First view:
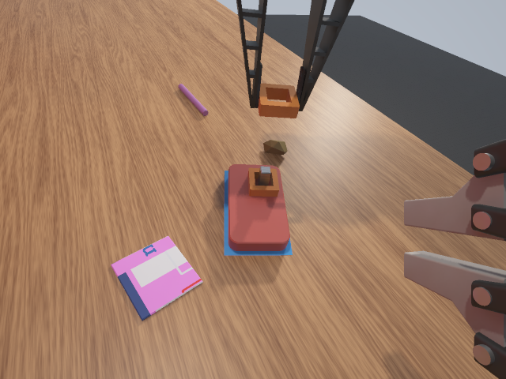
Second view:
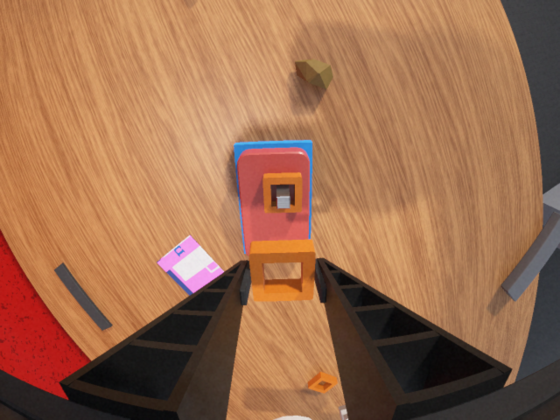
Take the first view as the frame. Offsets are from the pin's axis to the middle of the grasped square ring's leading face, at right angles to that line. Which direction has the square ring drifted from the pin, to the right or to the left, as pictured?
It has drifted to the left.
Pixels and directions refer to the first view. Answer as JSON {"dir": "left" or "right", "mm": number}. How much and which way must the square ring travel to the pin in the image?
{"dir": "right", "mm": 1.4}
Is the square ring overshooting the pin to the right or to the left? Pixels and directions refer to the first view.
left
